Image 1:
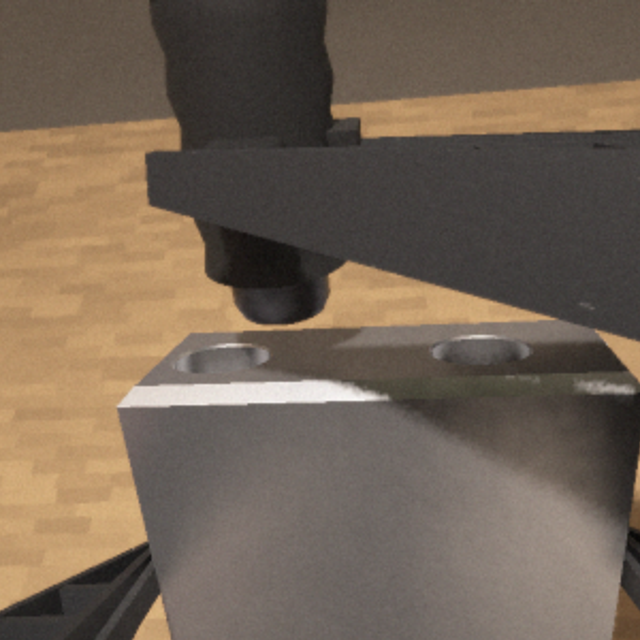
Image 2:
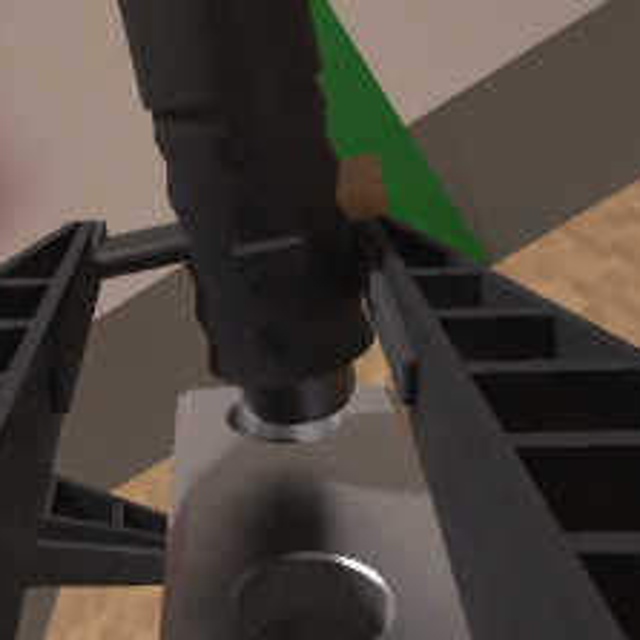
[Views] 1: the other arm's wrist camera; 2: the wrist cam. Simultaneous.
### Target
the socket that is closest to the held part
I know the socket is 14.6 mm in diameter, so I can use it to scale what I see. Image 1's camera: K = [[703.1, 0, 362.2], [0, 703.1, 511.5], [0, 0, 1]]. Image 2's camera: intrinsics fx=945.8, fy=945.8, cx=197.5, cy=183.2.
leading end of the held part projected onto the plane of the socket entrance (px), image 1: (288, 352)
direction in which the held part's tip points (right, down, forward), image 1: [0.07, 0.76, 0.64]
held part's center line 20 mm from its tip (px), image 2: (268, 248)
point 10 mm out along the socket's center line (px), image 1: (212, 290)
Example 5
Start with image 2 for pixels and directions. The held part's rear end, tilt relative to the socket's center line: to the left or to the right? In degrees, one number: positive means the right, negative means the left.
-11
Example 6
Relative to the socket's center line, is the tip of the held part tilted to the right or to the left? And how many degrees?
right, 11 degrees
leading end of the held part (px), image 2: (301, 400)
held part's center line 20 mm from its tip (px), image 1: (262, 162)
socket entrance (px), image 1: (222, 357)
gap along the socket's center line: 6.8 mm
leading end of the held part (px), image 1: (284, 307)
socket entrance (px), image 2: (282, 416)
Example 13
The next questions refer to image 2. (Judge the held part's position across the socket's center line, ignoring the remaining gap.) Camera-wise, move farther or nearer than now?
Farther
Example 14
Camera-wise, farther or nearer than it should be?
Nearer
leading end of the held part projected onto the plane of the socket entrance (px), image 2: (302, 451)
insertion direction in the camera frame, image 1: [0.05, 0.87, 0.48]
